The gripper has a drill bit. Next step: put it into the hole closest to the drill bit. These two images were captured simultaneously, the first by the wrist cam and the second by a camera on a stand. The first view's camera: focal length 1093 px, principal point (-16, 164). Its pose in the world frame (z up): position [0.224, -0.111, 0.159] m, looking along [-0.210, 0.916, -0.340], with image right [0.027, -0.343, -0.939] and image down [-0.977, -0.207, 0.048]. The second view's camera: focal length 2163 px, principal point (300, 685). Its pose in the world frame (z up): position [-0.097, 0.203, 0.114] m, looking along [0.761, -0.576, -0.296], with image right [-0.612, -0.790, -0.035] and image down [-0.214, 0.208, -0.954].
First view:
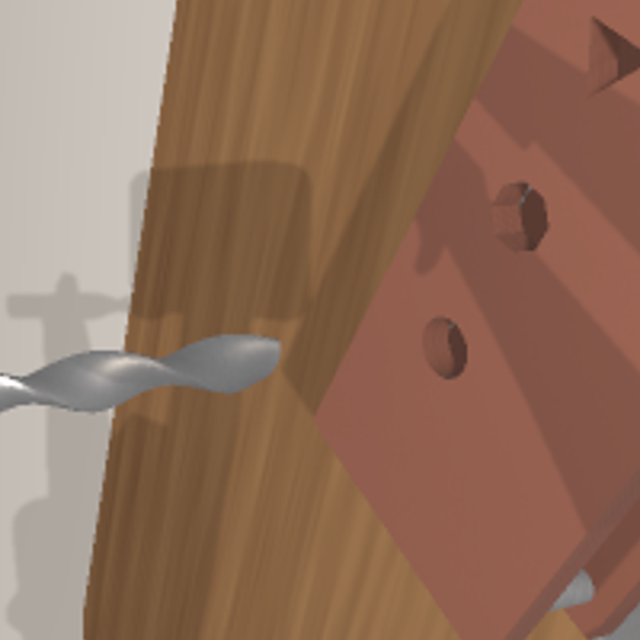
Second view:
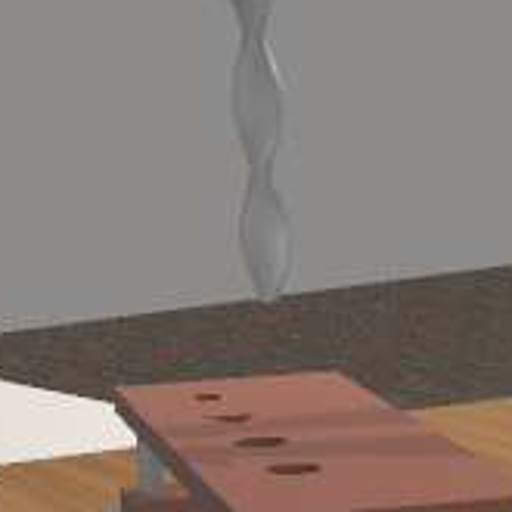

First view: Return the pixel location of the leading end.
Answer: (269, 358)
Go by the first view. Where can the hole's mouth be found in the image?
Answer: (444, 347)
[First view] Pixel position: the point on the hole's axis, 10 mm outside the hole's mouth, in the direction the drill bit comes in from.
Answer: (386, 355)
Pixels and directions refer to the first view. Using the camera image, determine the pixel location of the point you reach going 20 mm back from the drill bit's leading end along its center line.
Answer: (134, 376)
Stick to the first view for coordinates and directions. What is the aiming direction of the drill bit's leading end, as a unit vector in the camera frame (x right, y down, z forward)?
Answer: [0.95, -0.06, 0.30]
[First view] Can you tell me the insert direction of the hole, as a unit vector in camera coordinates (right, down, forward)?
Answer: [0.94, -0.05, 0.34]
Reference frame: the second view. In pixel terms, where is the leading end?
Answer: (268, 298)
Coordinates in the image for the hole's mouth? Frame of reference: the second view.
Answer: (293, 468)
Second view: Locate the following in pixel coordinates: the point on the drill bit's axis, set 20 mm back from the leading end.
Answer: (260, 163)
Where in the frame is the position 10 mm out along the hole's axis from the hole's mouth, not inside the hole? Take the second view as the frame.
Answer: (291, 405)
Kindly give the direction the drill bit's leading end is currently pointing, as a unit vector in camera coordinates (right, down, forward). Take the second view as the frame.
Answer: [0.05, 0.94, 0.34]
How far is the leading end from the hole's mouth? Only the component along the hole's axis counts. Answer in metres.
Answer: 0.0267 m
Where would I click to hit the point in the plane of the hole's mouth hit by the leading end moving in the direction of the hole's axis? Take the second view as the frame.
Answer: (275, 472)
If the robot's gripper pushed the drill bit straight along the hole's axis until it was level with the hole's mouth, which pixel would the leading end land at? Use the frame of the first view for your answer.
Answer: (426, 338)
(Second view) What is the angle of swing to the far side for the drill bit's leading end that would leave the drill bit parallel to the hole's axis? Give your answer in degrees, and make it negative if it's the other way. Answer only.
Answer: -2
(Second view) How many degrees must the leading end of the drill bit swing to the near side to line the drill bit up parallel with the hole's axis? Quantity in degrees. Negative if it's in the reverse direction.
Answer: 2
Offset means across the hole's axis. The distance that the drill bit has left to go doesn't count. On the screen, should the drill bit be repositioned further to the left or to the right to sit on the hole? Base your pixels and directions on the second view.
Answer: It should be repositioned further to the right.
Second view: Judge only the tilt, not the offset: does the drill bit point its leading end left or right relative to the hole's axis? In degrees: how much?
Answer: 1 degree right
